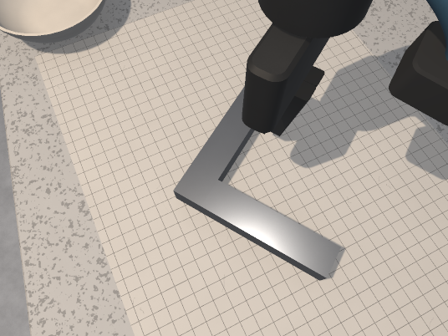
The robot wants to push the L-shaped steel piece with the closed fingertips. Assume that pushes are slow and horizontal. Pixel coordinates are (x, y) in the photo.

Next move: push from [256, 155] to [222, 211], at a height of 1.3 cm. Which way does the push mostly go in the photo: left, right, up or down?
down

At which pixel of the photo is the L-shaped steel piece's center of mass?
[246, 172]

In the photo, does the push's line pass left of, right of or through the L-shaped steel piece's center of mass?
Through it

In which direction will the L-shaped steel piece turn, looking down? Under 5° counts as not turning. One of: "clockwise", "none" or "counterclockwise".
none
